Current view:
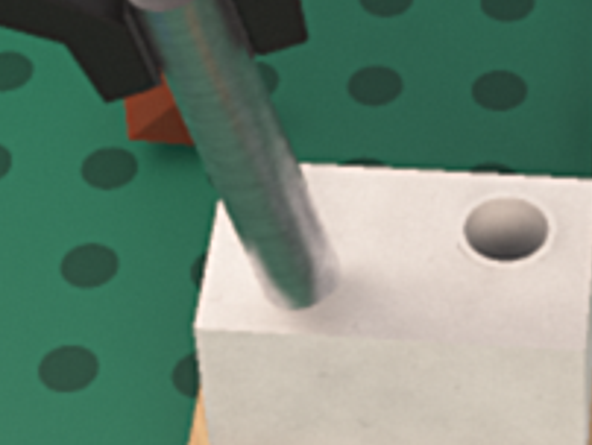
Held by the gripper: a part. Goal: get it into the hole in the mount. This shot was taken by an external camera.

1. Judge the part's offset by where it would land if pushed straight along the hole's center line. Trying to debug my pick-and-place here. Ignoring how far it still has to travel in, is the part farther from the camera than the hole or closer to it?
Closer
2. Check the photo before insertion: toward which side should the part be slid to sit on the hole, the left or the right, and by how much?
The right, 40.5 mm
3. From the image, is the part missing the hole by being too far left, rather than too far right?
Yes
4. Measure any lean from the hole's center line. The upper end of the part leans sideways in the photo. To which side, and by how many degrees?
Left, 12°
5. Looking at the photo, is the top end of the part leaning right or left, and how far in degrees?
Left, 12°
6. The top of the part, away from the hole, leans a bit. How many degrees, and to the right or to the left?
12° to the left
